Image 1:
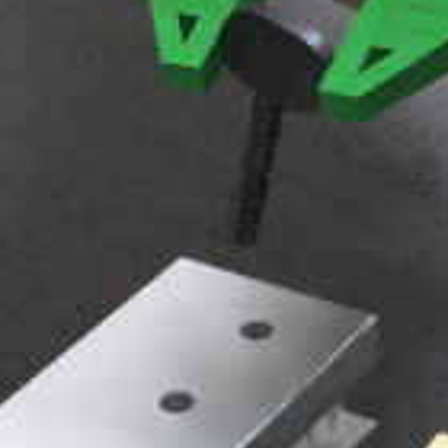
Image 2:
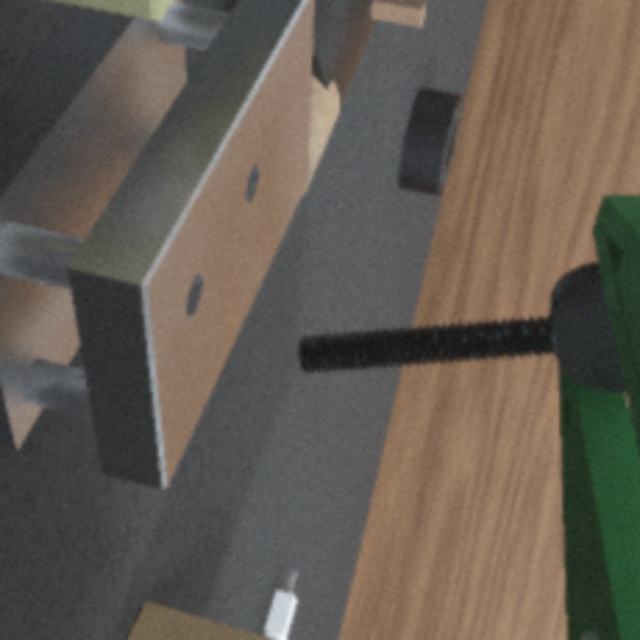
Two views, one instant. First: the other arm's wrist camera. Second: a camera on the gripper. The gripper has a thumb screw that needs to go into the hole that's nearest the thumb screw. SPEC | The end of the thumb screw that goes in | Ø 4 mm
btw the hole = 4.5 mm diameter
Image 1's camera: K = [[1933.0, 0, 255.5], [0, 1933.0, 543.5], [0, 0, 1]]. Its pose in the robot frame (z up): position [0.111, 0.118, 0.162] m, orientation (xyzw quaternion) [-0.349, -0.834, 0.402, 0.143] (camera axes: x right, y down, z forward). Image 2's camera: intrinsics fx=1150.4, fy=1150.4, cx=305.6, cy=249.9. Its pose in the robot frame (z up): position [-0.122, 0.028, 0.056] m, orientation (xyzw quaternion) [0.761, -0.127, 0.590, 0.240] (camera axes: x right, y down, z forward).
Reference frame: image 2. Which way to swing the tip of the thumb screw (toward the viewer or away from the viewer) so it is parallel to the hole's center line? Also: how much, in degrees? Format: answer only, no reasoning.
9.3° toward
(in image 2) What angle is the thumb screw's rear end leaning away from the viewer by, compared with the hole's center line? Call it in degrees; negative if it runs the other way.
-9.3
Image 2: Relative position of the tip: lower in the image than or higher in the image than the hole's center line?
lower
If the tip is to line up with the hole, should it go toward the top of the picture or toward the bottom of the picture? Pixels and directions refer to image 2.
up
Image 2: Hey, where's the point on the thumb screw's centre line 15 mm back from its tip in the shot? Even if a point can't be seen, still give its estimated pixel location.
(453, 342)
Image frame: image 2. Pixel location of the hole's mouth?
(194, 296)
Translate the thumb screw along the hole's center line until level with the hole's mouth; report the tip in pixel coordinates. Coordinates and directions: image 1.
(245, 318)
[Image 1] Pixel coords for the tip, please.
(240, 237)
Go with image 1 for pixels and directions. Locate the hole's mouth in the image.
(256, 330)
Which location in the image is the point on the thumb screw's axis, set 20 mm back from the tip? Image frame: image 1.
(266, 120)
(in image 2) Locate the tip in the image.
(304, 354)
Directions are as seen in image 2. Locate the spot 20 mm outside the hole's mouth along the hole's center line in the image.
(388, 342)
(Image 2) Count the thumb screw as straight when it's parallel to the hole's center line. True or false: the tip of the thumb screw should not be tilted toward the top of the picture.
False
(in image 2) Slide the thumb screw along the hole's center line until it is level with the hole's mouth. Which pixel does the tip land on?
(189, 326)
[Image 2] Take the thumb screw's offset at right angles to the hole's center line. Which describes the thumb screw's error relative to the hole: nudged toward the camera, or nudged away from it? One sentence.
It's nudged away from the camera.
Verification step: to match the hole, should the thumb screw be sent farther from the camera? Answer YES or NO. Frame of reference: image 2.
NO
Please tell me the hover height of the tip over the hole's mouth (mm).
12.0
